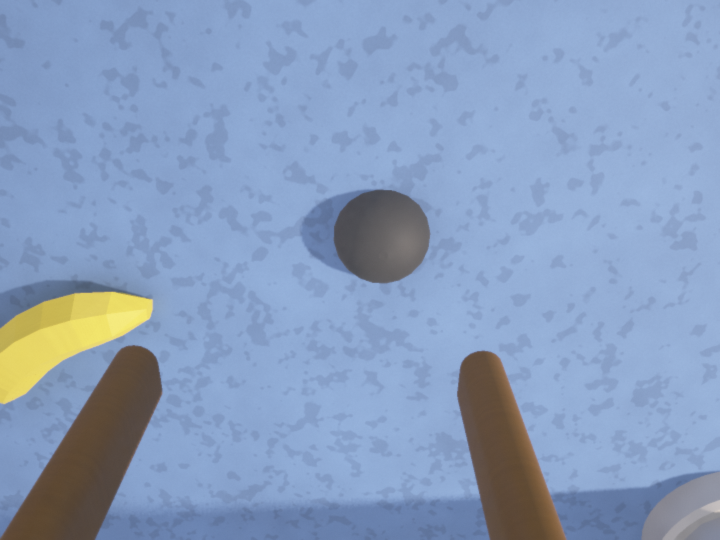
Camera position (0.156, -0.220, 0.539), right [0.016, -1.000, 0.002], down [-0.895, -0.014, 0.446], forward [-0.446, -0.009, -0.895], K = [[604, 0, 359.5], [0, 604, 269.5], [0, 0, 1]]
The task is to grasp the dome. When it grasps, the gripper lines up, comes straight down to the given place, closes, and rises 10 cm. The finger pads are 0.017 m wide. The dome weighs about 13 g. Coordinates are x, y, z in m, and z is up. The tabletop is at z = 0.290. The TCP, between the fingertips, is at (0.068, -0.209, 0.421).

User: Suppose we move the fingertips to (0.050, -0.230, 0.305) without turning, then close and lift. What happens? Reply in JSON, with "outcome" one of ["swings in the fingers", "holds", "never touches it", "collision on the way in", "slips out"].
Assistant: {"outcome": "slips out"}

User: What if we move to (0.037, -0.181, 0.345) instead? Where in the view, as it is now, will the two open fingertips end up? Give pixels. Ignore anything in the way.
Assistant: (155, 320) and (345, 323)

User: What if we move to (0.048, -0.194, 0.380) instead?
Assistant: (157, 349) and (383, 352)

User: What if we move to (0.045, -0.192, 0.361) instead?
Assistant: (171, 323) and (377, 327)
